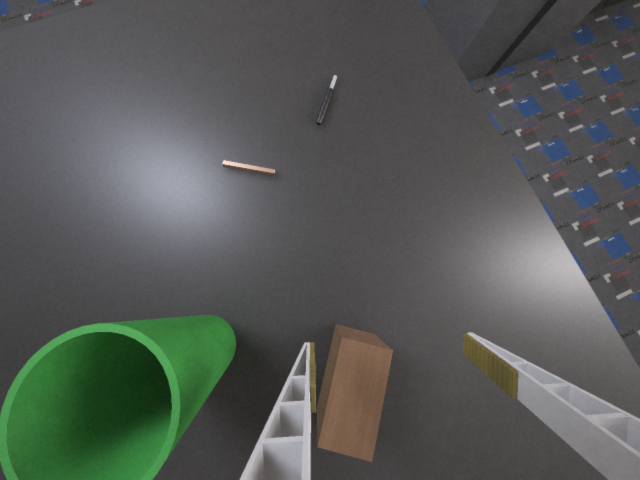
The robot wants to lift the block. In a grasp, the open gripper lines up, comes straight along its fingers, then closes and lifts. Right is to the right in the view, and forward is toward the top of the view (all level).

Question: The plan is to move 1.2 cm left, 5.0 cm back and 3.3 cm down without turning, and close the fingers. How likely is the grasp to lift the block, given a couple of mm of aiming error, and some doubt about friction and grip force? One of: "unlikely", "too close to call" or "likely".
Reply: unlikely

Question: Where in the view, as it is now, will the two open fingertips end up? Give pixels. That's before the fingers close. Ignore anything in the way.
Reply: (295, 421) and (420, 412)

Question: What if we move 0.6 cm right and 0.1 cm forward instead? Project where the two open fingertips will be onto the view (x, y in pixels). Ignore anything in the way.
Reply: (326, 350) and (473, 341)

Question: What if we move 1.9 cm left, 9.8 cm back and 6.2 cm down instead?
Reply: (287, 472) and (397, 463)

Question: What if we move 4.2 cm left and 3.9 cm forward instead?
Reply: (239, 278) and (382, 271)
